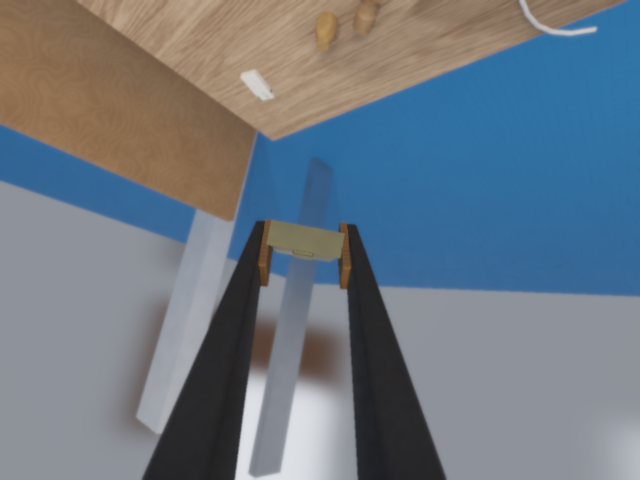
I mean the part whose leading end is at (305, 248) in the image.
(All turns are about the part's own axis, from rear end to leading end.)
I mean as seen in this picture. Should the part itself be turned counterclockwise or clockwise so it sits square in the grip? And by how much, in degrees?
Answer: counterclockwise, 8°
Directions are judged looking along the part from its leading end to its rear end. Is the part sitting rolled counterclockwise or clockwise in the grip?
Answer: counterclockwise
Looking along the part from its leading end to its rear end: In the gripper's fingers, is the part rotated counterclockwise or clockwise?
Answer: counterclockwise
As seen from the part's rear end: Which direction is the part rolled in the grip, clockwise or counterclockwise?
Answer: clockwise
